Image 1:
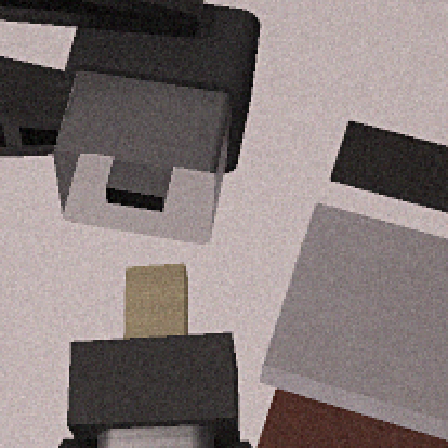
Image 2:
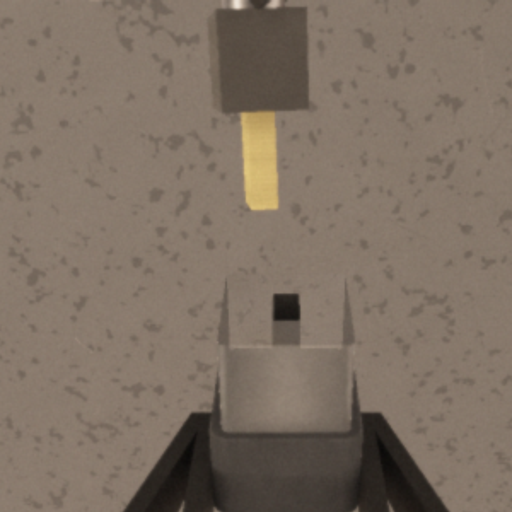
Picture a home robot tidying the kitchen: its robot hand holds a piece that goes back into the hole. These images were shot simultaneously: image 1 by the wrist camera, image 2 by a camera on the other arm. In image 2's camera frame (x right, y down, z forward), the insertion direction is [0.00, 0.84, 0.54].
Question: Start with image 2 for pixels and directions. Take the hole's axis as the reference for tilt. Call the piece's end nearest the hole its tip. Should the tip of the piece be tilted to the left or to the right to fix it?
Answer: The tip should be tilted to the left.
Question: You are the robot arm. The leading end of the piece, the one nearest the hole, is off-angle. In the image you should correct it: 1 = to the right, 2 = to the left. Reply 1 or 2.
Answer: 2
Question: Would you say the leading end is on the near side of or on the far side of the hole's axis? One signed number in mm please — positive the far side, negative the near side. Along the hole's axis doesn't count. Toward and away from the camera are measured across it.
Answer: +5.1
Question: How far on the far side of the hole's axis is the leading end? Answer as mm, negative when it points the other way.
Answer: +5.1
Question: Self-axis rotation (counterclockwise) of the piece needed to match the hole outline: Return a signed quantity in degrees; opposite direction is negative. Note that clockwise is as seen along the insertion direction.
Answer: -8
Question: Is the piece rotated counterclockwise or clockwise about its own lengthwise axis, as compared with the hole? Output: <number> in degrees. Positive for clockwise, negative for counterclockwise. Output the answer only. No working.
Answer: -8
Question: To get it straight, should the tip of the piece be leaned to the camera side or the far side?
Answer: Lean it 11° to the far side.
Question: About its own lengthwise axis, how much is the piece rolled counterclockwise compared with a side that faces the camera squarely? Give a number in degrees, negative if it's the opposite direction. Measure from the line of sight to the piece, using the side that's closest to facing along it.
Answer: +6
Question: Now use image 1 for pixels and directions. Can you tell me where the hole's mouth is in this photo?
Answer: (134, 199)
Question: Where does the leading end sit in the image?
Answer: (157, 271)
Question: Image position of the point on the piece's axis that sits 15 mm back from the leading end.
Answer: (156, 388)
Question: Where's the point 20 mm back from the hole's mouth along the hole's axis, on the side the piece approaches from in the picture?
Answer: (99, 343)
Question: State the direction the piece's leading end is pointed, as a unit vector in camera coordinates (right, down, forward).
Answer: [0.02, -0.91, 0.42]
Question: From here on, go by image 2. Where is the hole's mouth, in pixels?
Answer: (286, 306)
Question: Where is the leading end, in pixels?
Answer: (261, 205)
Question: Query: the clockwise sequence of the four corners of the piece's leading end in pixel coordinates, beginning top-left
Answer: (245, 201), (271, 200), (278, 208), (251, 210)
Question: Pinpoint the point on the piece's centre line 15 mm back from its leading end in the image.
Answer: (255, 70)
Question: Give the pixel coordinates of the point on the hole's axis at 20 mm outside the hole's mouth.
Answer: (286, 141)
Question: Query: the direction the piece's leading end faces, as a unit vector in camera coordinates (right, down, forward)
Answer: [0.03, 0.93, 0.37]
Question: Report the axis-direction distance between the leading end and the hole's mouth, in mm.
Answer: 11.0
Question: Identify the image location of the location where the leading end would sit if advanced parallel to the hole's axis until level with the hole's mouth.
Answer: (263, 288)
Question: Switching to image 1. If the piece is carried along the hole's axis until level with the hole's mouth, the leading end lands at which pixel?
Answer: (175, 193)
